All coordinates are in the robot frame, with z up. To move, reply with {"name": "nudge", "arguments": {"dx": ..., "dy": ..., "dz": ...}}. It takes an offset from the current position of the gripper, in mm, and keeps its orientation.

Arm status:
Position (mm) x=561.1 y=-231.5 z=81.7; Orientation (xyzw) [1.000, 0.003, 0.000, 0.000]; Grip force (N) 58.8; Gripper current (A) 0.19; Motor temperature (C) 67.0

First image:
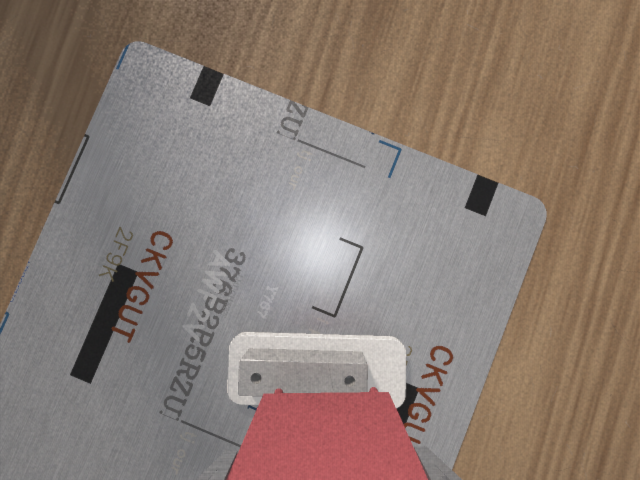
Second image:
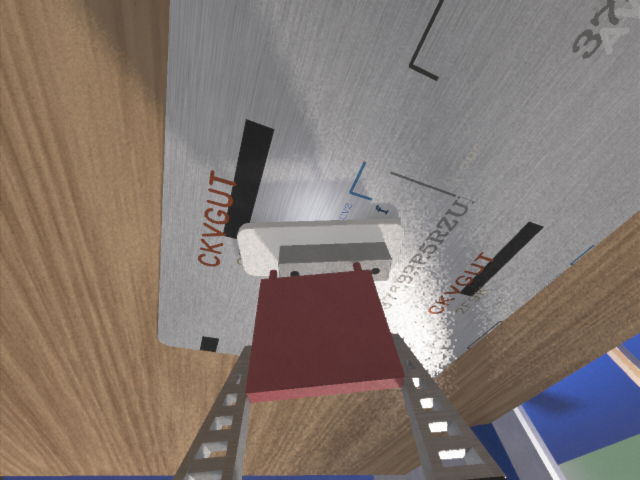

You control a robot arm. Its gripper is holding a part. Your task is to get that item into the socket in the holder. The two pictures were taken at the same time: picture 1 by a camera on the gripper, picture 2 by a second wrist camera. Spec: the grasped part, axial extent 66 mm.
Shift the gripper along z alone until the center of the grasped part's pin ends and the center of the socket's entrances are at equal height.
{"name": "nudge", "arguments": {"dx": 0.0, "dy": 0.0, "dz": -0.5}}
